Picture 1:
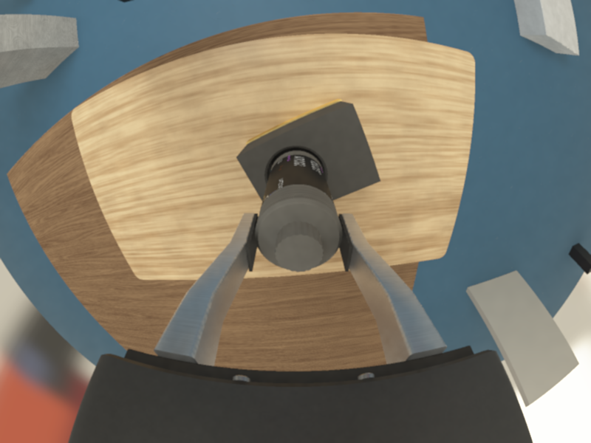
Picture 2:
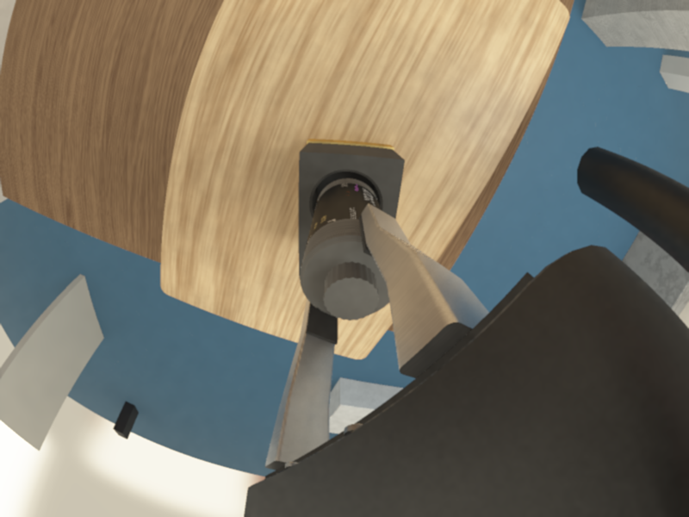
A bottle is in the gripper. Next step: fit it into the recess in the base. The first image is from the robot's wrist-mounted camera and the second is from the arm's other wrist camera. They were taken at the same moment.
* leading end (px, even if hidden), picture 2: (347, 207)
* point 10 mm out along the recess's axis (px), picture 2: (346, 210)
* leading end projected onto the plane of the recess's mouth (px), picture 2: (347, 206)
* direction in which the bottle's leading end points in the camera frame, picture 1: [-0.01, -0.53, 0.85]
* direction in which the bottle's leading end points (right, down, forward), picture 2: [-0.01, -0.53, 0.85]
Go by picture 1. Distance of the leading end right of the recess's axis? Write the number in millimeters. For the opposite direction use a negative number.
+0.5
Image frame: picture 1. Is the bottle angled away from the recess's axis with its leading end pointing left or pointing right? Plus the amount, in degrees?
0 degrees
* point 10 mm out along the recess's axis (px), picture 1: (296, 180)
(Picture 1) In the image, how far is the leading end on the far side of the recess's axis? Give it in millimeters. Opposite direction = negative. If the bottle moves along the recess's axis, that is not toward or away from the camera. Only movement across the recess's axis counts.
-1.3
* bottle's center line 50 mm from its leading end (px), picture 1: (297, 199)
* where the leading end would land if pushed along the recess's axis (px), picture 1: (296, 175)
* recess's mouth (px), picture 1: (296, 176)
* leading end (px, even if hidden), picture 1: (296, 175)
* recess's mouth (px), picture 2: (346, 205)
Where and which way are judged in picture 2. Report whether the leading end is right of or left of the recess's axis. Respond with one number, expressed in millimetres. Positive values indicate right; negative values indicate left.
+0.9
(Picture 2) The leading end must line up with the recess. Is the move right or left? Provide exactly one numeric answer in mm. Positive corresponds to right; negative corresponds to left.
-0.9
